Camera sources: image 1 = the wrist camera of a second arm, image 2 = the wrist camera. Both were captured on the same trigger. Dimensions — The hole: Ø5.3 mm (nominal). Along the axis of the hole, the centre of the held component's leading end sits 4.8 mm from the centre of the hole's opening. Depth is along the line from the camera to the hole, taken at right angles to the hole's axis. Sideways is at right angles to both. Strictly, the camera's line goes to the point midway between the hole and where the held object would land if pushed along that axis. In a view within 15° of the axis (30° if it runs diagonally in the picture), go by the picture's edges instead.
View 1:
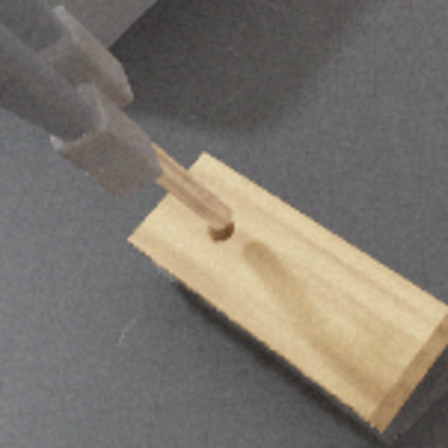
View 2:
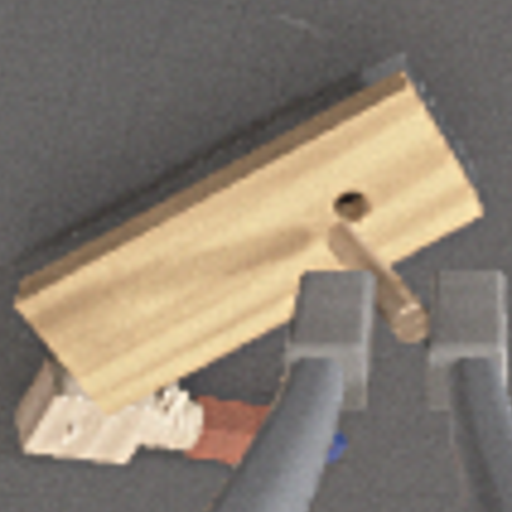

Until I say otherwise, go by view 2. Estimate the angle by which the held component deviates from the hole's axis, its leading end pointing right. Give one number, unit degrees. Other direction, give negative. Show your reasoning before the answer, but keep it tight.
Leading end at [341, 237]
30 mm back along its center line: [393, 301]
If it were straight, that would be at [358, 340]
The difference has a component of 41.6 px right
At about 7.71 px/mm, that's 41.6 / 7.71 = 5.4 mm
Its rear end leans asin(5.4 / 30) = 10° that way, so its leading end points left
Answer: -10
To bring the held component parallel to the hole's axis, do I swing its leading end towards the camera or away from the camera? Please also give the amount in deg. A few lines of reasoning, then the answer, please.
Leading end at [341, 237]
30 mm back along its center line: [393, 301]
If it were straight, that would be at [358, 340]
The difference has a component of 30.3 px towards the camera
At about 6.66 px/mm, that's 30.3 / 6.66 = 4.5 mm
Its rear end leans asin(4.5 / 30) = 9° that way, so its leading end points away from the camera
Answer: 9 degrees towards
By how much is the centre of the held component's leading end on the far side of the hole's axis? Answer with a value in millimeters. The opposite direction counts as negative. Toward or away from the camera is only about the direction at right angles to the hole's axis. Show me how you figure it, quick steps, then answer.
View 2: leading end at [341, 237], hole at [350, 208]
View 1: leading end at [223, 218], hole at [221, 229]
Let g be the gap along the axis, d the offset away from view 2's camera, and s the offset to the right in view 2
s ≈ -1.9 mm
In view 2 it looks 4.0 mm out along the axis: 0.44 g + 0.9 d + 0.01 s = 4.0
In view 1 it looks 1.2 mm out along the axis: 0.62 g - 0.16 d + 0.77 s = 1.2
Solving: g = 4.8 mm, d = 2.1 mm
Answer: 2.1
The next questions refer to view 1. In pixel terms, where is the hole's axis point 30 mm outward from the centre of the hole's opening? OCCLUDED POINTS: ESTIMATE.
[148, 150]
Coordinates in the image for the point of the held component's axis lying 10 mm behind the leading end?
[191, 192]
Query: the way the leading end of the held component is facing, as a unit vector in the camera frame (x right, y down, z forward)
[0.48, 0.56, 0.68]
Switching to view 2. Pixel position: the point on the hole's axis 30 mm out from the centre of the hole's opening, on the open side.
[367, 306]
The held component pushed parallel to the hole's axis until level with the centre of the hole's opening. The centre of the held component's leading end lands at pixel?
[339, 223]
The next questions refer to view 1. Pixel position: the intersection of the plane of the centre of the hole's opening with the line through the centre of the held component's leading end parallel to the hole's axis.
[233, 230]
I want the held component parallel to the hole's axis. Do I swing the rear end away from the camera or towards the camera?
towards
